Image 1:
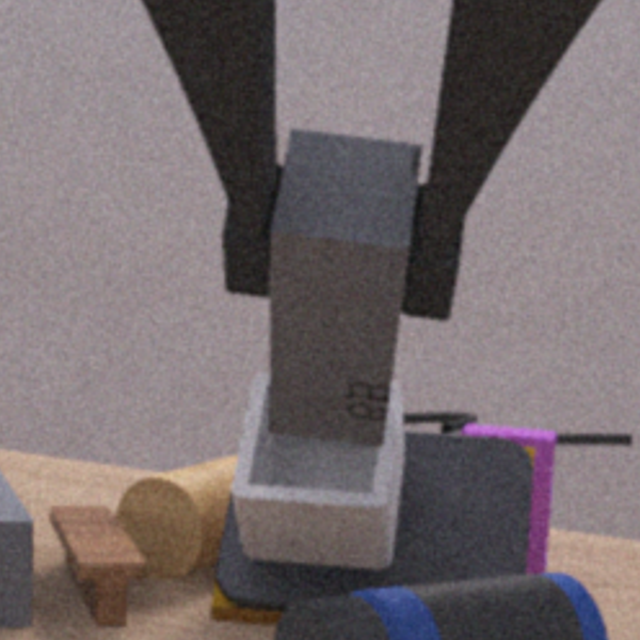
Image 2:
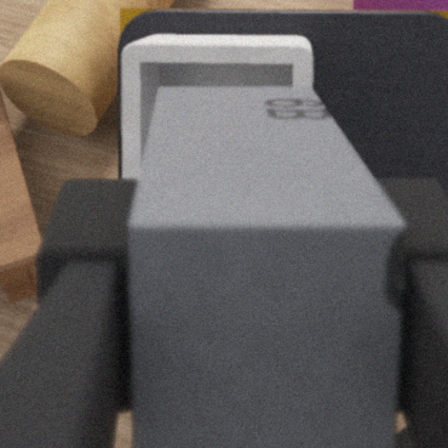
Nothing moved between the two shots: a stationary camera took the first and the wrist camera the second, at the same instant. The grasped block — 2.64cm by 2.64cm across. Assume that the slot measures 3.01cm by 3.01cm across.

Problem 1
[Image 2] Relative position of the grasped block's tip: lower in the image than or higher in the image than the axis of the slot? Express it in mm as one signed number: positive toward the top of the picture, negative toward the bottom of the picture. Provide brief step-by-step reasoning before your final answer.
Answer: Tip at (234, 160), slot at (215, 139)
Gap along the axis ≈ 19.4 mm
Pushed straight in, it lands at (240, 141)
Its miss has a component of 2.2 px toward the bottom of the picture
Scale that way ≈ 5.02 px/mm
Offset = 2.2 / 5.02 = 0.4 mm
So: -0.4
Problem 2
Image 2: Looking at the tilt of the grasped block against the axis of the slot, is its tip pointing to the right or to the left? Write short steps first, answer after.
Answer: Tip at (234, 160)
50 mm back along its center line: (250, 264)
If it were straight, that would be at (206, 237)
The difference has a component of 44.2 px to the right
At about 8.11 px/mm, that's 44.2 / 8.11 = 5.5 mm
Its tail end leans asin(5.5 / 50) = 6° that way, so its tip points to the left
So: left
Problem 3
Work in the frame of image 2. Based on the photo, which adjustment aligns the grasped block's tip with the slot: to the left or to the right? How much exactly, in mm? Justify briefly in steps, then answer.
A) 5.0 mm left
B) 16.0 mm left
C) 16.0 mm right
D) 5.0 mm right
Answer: Tip at (234, 160), slot at (215, 139)
Gap along the axis ≈ 19.4 mm
Pushed straight in, it lands at (240, 141)
Its miss has a component of 25.2 px to the right
Scale that way ≈ 5.06 px/mm
Offset = 25.2 / 5.06 = 5.0 mm
So: A
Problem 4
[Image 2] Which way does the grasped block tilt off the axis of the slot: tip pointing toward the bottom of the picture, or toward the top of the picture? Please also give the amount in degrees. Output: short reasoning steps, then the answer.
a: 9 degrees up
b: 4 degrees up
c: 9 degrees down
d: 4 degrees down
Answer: Tip at (234, 160)
50 mm back along its center line: (250, 264)
If it were straight, that would be at (206, 237)
The difference has a component of 26.8 px toward the bottom of the picture
At about 7.91 px/mm, that's 26.8 / 7.91 = 3.4 mm
Its tail end leans asin(3.4 / 50) = 4° that way, so its tip points toward the top of the picture
So: b
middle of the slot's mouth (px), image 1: (318, 437)
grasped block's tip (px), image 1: (333, 392)
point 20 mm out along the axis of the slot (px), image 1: (312, 388)
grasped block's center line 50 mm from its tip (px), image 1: (342, 262)
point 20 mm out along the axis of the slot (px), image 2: (205, 158)
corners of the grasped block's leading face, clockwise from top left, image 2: (158, 86), (310, 86), (307, 231), (159, 231)
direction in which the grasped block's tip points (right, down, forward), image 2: [0.00, -0.19, 0.98]
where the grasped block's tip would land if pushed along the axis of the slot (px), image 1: (338, 440)
